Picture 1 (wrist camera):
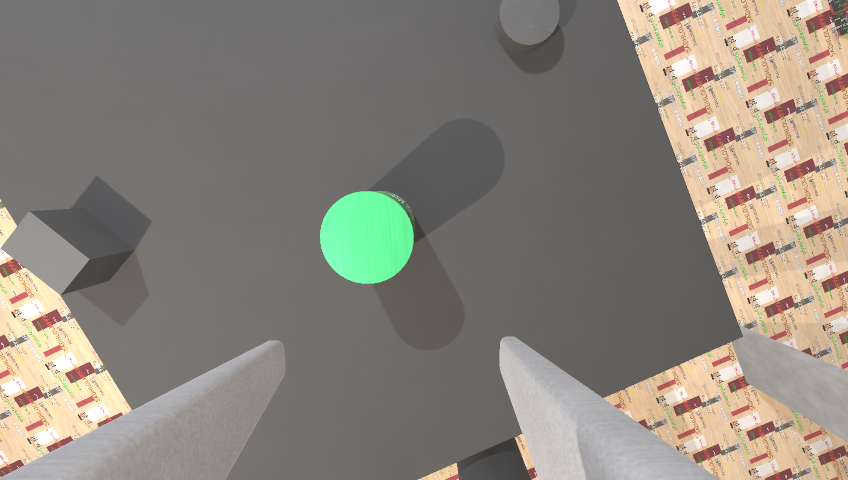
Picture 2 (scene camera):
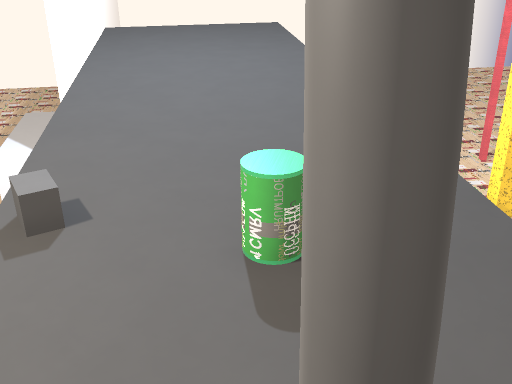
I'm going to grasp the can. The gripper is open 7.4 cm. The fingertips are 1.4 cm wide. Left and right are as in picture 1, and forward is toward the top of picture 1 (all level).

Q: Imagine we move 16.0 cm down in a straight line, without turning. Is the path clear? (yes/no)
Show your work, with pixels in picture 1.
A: Path of the gripper's tip: (392, 356) to (407, 265)
Height above the table: 28.4 cm to 12.4 cm
Nothing is in the way.
Answer: yes
